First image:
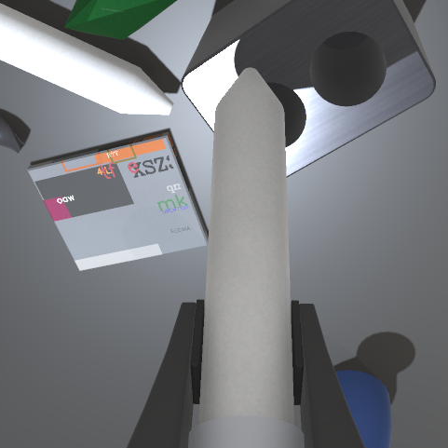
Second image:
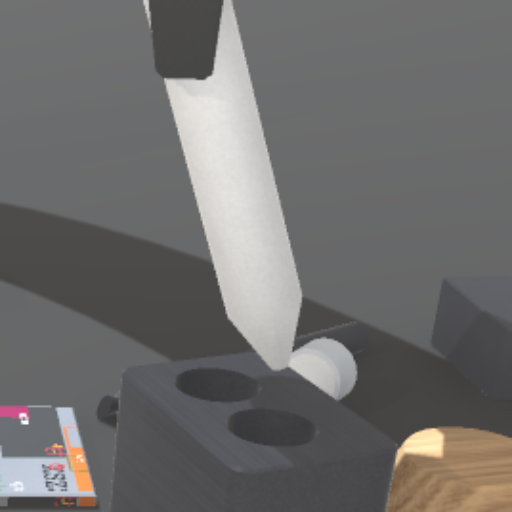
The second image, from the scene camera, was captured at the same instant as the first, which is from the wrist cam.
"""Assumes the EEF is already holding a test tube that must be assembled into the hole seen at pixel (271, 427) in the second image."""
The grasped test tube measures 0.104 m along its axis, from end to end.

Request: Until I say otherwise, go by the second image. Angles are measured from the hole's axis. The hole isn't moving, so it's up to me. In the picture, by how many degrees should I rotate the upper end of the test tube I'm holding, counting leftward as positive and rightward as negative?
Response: -20°
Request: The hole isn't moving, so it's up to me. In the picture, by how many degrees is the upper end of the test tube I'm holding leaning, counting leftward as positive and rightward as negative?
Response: 20°
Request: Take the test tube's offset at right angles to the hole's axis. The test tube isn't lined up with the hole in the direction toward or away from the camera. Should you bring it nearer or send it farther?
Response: Nearer
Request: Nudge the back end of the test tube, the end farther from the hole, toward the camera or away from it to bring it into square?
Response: Away from it
